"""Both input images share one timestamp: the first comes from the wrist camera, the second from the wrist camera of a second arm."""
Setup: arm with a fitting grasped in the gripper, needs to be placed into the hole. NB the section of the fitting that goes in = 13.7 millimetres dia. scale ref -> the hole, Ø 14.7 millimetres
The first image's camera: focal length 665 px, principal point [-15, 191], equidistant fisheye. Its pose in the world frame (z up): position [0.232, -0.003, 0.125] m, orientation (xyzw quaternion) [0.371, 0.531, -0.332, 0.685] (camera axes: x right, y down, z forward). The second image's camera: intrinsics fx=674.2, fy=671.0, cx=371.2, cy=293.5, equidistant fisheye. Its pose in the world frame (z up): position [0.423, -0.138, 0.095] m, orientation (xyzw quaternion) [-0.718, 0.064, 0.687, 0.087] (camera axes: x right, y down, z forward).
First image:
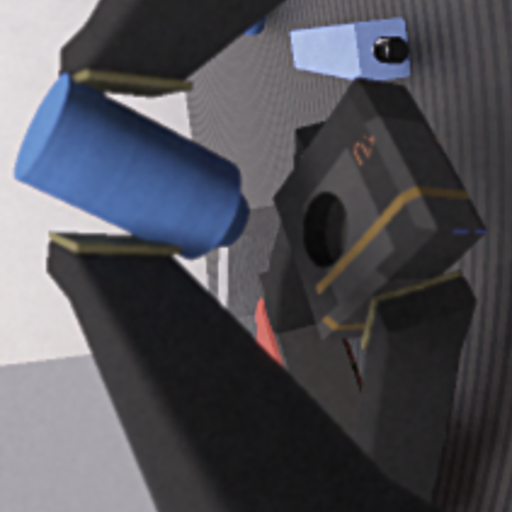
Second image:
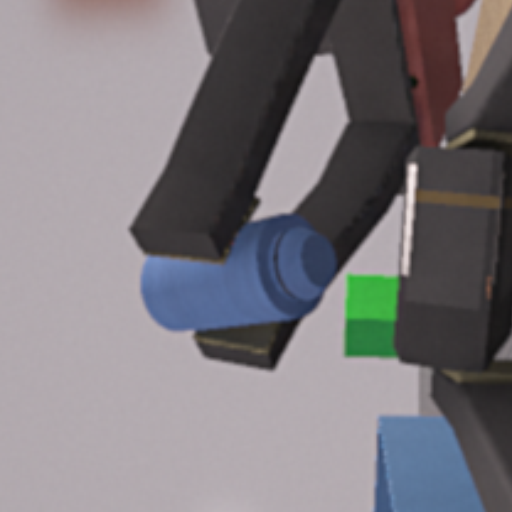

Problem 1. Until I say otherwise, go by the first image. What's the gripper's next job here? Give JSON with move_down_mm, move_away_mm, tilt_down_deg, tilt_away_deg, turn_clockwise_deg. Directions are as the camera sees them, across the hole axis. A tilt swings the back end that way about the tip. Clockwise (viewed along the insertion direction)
{"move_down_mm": 0.5, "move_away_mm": -6.9, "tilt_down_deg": 21, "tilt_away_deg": 2, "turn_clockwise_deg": 0}
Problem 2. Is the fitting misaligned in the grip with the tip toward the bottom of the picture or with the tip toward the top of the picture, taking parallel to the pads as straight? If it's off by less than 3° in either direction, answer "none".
Down
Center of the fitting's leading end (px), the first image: [232, 223]
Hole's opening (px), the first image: [324, 229]
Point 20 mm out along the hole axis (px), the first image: [238, 226]
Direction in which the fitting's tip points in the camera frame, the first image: [0.90, 0.41, 0.16]
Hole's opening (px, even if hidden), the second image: [419, 242]
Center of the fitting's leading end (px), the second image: [318, 260]
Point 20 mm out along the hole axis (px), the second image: [317, 232]
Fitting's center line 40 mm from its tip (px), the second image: [181, 286]
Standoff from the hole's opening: 1.7 cm
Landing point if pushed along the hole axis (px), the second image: [409, 270]
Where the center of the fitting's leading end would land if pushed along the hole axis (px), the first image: [304, 226]
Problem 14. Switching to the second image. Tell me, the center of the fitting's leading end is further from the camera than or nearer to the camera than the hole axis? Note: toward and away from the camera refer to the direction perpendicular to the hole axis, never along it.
Nearer
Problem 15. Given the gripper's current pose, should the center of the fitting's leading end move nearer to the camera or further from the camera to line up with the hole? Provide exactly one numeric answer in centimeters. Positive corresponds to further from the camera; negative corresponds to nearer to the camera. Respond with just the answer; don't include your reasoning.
0.5
